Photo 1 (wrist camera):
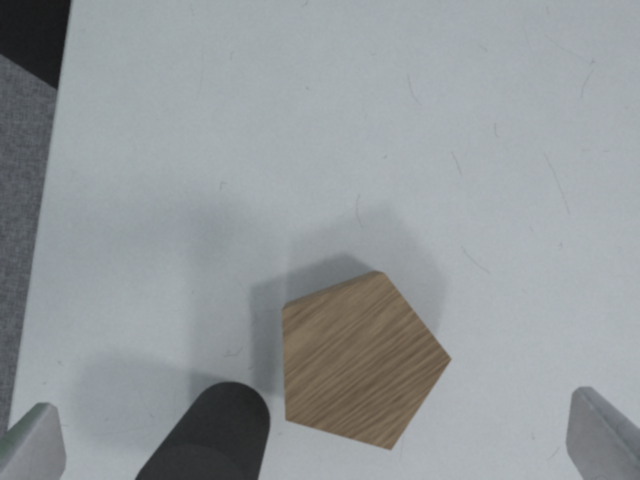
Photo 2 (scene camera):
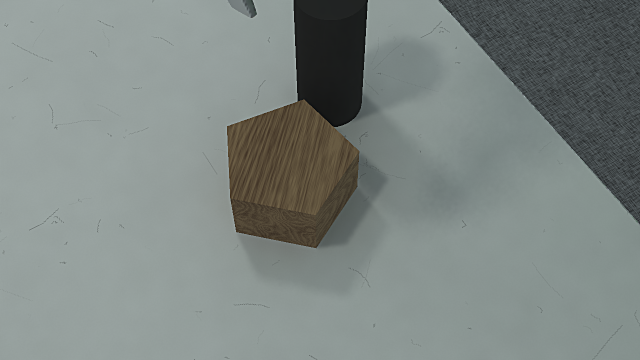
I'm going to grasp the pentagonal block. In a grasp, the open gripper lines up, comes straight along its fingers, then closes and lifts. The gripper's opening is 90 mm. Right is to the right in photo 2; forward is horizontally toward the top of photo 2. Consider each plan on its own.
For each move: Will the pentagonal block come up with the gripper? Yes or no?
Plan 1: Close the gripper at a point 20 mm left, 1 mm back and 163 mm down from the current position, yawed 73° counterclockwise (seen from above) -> Yes
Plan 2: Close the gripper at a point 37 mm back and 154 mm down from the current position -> No
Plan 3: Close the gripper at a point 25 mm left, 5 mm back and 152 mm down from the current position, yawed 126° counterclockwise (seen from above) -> No
